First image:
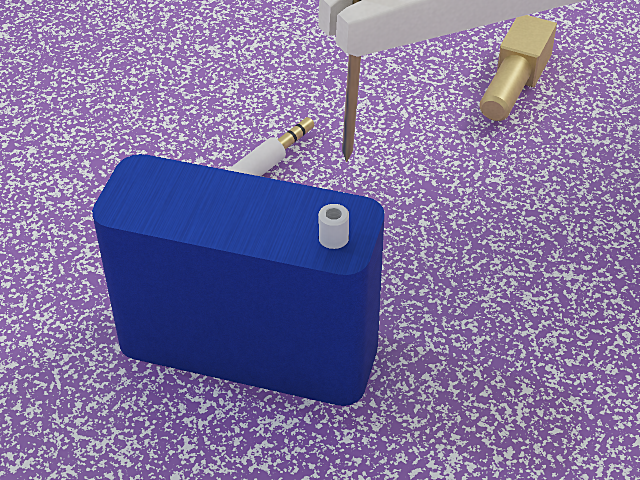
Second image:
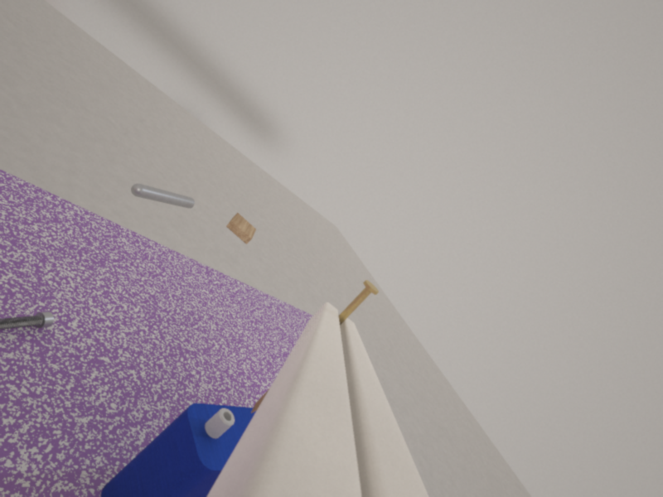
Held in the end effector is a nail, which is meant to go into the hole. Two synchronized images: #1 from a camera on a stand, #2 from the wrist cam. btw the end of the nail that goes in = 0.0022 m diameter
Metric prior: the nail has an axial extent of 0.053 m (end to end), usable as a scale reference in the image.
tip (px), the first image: [346, 161]
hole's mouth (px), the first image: [333, 213]
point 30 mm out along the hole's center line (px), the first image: [334, 96]
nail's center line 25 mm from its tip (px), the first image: [354, 65]
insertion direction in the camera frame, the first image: [0.00, 0.68, 0.73]
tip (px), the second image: [251, 412]
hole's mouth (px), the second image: [227, 416]
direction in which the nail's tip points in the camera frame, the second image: [-0.66, 0.73, 0.20]
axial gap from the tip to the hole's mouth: 9 mm
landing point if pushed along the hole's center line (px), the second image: [230, 431]
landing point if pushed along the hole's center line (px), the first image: [346, 195]
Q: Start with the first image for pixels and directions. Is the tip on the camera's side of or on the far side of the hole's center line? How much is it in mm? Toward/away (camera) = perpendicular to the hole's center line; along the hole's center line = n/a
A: far side, 5 mm
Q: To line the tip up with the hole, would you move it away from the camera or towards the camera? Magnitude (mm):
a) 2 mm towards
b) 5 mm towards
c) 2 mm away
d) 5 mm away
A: b
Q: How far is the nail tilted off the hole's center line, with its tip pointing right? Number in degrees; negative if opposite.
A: -2
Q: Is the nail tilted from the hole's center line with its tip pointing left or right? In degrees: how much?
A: left, 2°
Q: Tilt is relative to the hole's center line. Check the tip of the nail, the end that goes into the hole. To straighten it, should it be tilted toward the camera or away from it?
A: Toward the camera
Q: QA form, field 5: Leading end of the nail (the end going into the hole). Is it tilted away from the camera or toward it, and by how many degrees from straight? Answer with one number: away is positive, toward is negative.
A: 3°
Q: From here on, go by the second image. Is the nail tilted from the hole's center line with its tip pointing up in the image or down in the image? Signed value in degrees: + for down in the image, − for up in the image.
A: +4
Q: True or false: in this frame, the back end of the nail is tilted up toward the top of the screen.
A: True
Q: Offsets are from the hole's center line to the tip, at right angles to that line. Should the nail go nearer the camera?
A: No
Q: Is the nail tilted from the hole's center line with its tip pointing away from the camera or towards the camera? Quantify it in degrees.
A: away, 1°
